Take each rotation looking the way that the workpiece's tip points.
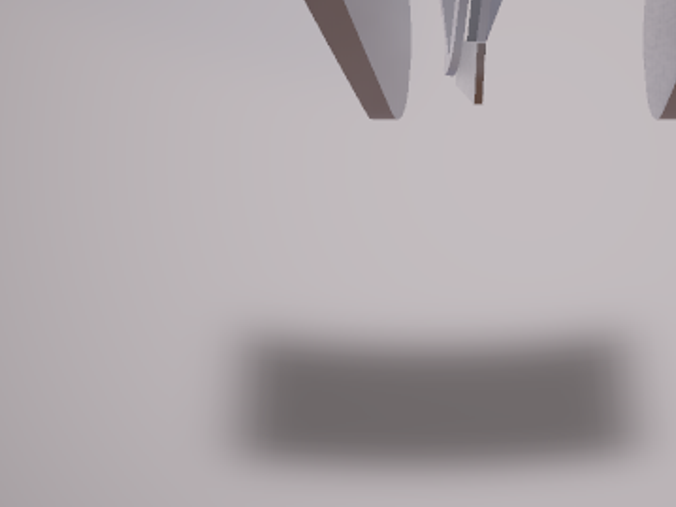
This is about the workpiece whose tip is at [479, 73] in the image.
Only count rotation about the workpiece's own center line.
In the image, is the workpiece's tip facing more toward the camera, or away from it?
toward
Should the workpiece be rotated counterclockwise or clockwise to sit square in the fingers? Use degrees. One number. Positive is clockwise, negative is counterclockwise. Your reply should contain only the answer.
-7
